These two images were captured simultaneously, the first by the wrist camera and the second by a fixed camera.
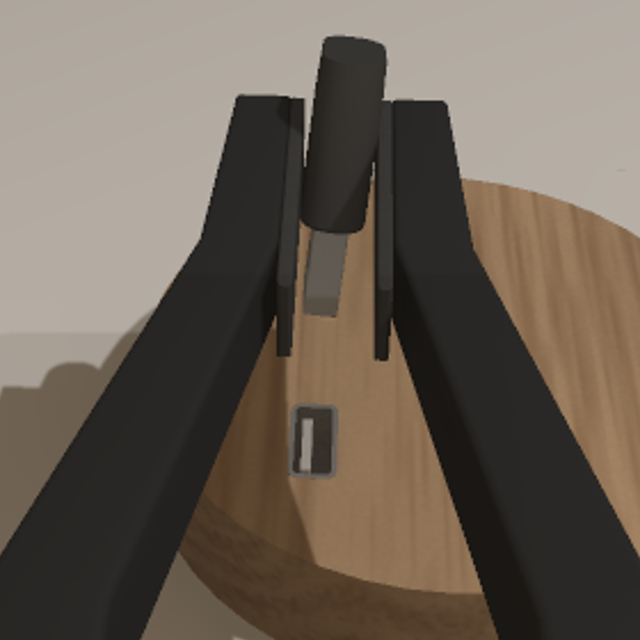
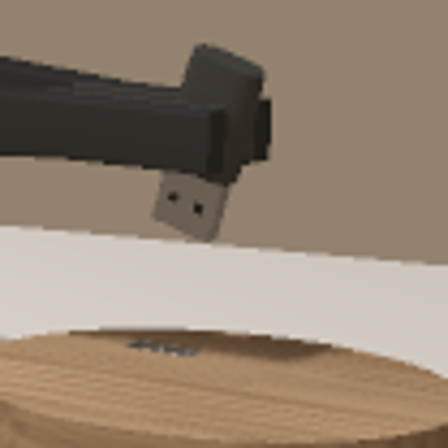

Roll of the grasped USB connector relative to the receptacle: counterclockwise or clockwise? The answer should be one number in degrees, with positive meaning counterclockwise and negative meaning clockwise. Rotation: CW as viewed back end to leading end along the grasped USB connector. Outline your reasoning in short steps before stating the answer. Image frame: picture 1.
Across its leading end, its midline runs from (303, 295) to (336, 300)
Matched to the receptacle, that would run from (303, 295) to (336, 300)
So it's rolled about 0°
=> 0
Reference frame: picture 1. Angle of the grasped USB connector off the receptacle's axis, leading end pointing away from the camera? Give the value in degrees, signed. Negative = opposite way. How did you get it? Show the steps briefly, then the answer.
If it were straight, the grasped USB connector would be seen about 49° from end-on
It's seen about 66° from end-on
Its back end leans 66 - 49 = 17° farther from the camera, so its leading end points closer to the camera
=> -17
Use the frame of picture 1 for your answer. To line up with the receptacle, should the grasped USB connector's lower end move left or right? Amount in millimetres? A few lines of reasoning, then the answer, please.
Leading end at (319, 297), receptacle at (313, 440)
Gap along the axis ≈ 22.9 mm
Pushed straight in, it lands at (316, 420)
Its miss has a component of 2.5 px right
Scale that way ≈ 7.09 px/mm
Offset = 2.5 / 7.09 = 0.4 mm
=> left, 0.4 mm
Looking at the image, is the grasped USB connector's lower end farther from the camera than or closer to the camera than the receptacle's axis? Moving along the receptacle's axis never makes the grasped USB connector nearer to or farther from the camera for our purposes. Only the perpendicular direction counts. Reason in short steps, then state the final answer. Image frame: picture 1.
Picture 1: leading end at (319, 297), receptacle at (313, 440)
Picture 2: leading end at (183, 228), receptacle at (162, 348)
Let g be the gap along the axis, d the offset away from picture 1's camera, and s the offset to the right in picture 1
s ≈ 0.4 mm
In picture 1 it looks 18.7 mm out along the axis: 0.69 g + 0.72 d = 18.7
In picture 2 it looks 22.1 mm out along the axis: 0.98 g - 0.09 d - 0.18 s = 22.1
Solving: g = 23.0 mm, d = 3.9 mm
=> farther
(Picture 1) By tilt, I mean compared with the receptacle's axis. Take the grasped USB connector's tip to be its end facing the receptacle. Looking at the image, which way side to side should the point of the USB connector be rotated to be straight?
Right
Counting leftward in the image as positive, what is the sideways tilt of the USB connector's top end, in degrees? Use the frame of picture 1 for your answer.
-6°
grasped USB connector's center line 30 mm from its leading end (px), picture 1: (350, 81)
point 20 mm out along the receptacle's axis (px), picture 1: (316, 334)
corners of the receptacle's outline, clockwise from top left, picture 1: (296, 407), (333, 408), (330, 475), (292, 473)
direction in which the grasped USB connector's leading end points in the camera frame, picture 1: [-0.12, 0.93, 0.35]
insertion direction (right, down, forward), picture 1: [-0.01, 0.79, 0.61]
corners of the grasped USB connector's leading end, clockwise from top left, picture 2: (150, 217), (161, 212), (217, 238), (206, 244)
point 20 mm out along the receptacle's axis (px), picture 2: (165, 241)
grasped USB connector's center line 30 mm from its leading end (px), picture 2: (223, 80)
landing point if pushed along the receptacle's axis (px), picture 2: (181, 352)
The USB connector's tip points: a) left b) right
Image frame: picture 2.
a
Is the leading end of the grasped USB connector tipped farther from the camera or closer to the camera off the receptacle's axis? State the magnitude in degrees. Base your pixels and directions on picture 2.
farther, 13 degrees
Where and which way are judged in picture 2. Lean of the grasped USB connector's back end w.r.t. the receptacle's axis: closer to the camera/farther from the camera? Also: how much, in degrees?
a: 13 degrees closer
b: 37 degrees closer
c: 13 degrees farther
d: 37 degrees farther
a
